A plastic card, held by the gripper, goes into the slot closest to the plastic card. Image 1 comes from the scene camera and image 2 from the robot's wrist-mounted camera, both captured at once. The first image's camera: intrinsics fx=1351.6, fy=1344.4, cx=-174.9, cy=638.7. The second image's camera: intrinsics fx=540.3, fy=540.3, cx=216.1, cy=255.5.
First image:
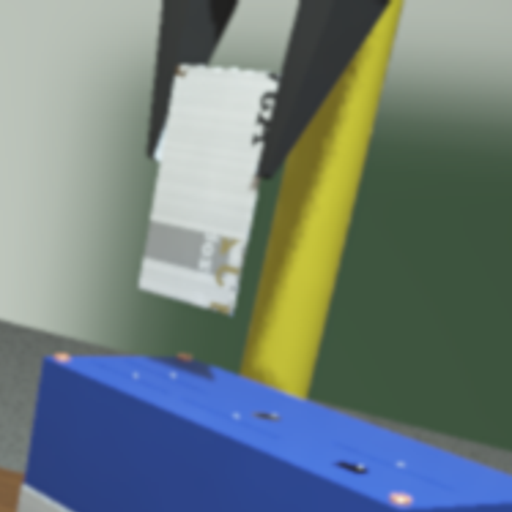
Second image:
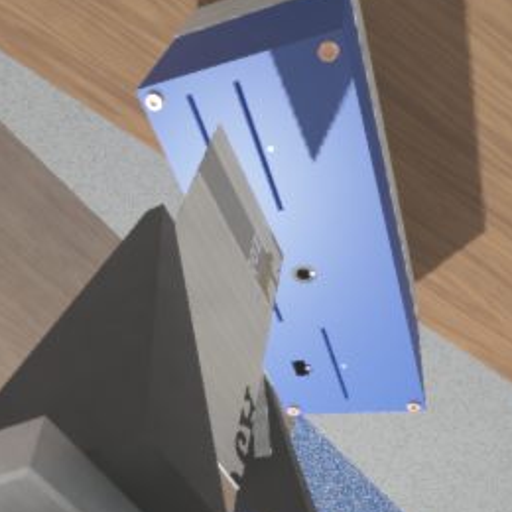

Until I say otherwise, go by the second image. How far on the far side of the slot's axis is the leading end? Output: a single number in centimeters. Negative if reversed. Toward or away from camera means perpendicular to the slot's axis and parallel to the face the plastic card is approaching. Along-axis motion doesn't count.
-0.2
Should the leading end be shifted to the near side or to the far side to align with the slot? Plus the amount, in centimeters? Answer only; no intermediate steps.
far side, 0.2 cm
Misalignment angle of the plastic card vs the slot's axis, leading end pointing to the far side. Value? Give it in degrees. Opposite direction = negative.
0
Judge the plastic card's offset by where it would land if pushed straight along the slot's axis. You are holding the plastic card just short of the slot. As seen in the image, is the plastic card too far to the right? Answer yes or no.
Yes
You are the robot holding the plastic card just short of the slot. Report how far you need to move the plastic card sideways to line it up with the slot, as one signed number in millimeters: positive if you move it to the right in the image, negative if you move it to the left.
-2 mm
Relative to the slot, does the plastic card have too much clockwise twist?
No.
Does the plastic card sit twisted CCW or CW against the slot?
It sits twisted 4° CCW.
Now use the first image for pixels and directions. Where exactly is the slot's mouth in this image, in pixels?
[164, 376]
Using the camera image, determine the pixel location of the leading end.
[183, 300]
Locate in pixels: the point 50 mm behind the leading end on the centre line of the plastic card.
[208, 169]
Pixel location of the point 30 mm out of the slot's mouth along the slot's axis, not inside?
[178, 302]
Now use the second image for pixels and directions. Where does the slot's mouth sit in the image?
[260, 150]
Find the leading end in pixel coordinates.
[253, 194]
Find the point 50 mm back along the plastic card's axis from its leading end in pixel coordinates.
[222, 302]
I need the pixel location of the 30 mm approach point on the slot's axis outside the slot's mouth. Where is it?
[247, 196]
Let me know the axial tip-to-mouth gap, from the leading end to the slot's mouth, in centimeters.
3.0 cm
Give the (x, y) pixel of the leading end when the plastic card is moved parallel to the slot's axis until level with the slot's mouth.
[266, 148]
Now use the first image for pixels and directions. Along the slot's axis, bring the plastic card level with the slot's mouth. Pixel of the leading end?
[168, 375]
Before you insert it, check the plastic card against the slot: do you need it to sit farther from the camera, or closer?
Closer
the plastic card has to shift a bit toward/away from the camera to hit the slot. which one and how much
toward, 2 mm
